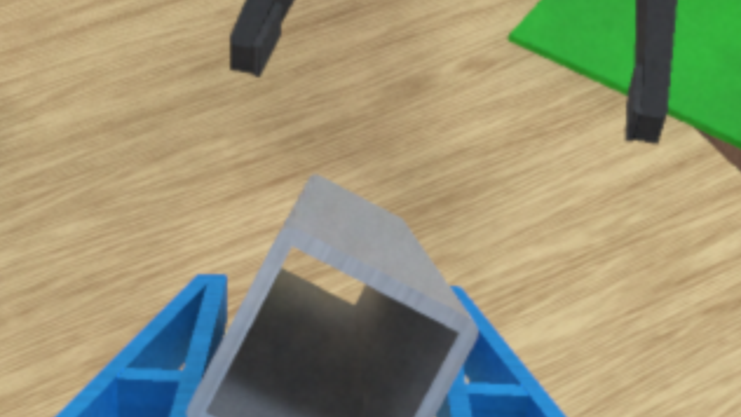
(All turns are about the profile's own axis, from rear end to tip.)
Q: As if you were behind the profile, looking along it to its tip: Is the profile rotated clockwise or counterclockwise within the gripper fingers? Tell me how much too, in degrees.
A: 24.7° clockwise

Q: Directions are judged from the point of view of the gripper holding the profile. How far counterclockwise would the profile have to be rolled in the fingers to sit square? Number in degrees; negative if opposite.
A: 24.7

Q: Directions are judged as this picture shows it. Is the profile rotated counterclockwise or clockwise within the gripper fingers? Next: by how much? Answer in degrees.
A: 24.7° clockwise
